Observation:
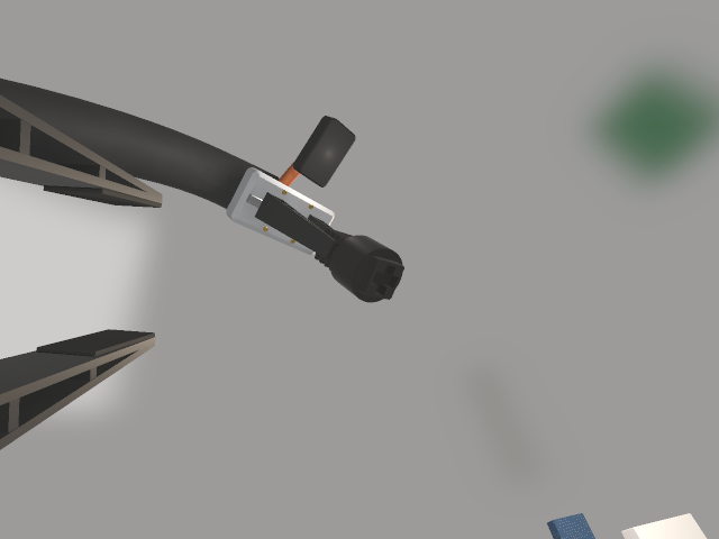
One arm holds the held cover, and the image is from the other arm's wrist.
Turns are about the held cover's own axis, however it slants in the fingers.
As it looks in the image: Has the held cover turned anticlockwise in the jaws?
yes
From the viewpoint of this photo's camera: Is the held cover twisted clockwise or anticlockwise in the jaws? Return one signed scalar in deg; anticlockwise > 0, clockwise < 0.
8
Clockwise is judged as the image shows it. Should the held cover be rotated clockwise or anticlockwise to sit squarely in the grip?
clockwise
